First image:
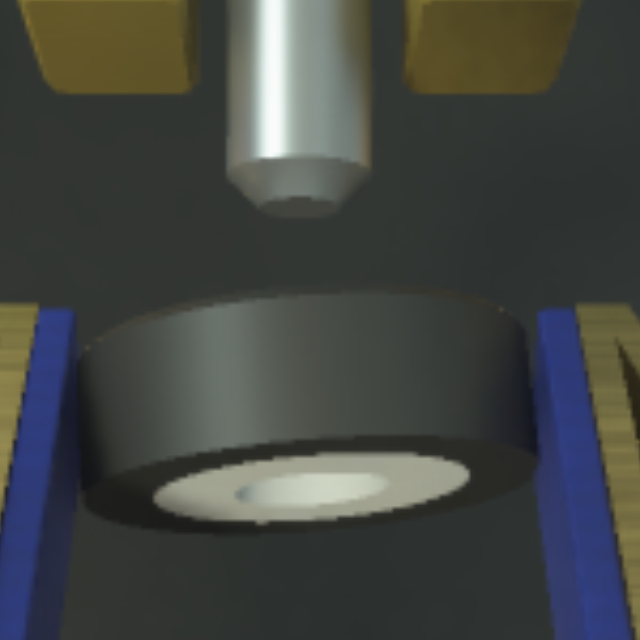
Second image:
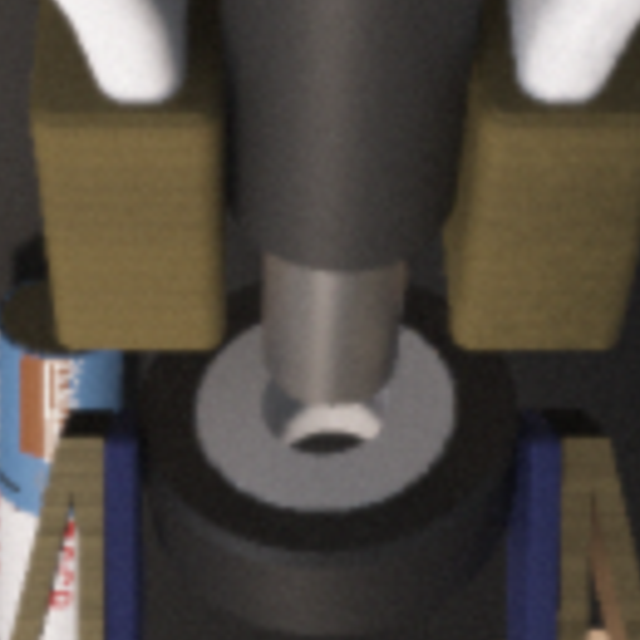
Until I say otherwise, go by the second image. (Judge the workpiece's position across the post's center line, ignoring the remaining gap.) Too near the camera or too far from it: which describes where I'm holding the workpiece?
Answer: Too far from it.

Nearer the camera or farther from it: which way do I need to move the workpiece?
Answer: Nearer the camera.

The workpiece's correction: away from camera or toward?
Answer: Toward the camera.

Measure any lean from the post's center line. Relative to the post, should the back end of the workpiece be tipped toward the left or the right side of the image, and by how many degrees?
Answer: Toward the left side, 4.7 degrees

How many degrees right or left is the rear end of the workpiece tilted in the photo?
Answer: 4.7° right.

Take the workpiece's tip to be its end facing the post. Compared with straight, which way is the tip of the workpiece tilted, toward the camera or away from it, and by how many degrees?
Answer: Away from the camera, 3.2°

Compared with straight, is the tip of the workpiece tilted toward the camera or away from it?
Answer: The tip is tilted 3.2° away from the camera.

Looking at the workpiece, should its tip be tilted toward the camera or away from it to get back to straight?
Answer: toward
